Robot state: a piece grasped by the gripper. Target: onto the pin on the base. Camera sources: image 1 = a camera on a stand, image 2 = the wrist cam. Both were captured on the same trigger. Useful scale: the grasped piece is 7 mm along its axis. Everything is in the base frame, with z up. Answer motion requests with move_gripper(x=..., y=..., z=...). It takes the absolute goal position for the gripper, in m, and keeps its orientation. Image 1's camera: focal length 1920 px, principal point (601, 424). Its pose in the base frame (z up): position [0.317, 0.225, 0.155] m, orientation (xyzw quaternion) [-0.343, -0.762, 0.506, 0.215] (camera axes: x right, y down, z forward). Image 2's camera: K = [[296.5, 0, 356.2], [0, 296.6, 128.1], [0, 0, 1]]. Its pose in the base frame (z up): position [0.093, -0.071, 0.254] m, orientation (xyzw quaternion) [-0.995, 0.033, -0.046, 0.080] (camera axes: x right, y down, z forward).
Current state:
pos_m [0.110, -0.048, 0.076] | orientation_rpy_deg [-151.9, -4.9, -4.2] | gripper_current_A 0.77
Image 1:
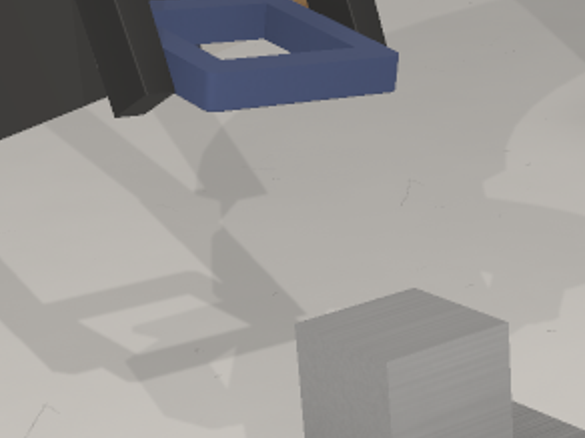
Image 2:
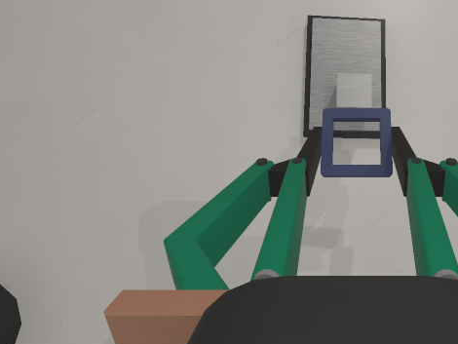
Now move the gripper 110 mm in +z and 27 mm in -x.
move_gripper(x=0.083, y=-0.048, z=0.186)
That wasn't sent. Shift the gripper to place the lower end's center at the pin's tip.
move_gripper(x=0.115, y=-0.004, z=0.039)
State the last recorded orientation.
[-151.9, -4.9, -4.2]
